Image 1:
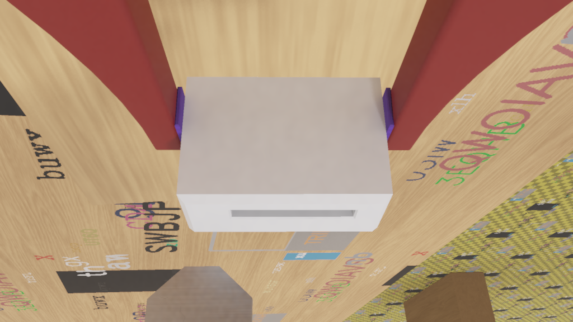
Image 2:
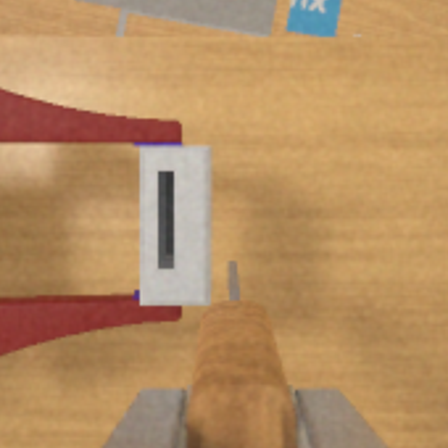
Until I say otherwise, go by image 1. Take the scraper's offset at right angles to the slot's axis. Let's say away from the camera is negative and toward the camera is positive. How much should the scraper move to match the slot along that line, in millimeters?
+20.1 mm
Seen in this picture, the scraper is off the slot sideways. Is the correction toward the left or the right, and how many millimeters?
Toward the right, 20.9 mm
